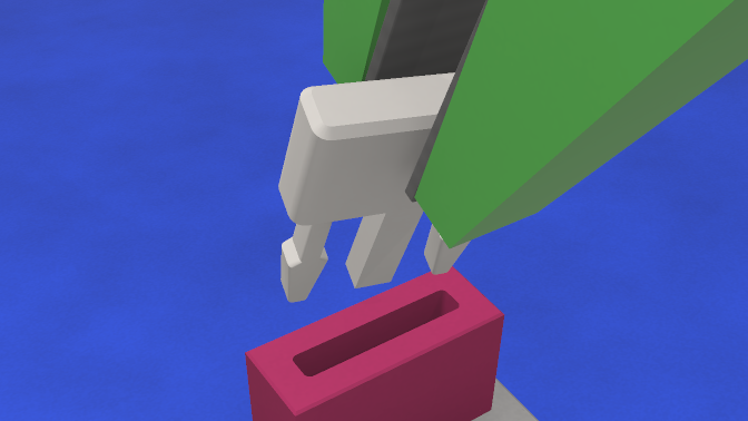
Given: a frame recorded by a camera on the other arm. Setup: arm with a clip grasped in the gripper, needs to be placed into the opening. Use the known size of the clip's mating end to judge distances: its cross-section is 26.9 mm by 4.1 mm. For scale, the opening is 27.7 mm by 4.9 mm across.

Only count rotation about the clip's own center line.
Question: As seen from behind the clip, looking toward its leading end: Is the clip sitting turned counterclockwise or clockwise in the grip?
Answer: clockwise
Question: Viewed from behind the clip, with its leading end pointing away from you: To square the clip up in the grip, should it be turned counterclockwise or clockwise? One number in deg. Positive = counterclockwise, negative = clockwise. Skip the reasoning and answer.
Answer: +12
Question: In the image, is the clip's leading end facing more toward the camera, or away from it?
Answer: away
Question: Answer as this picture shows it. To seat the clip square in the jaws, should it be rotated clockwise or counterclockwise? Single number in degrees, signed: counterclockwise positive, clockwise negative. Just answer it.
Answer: +12
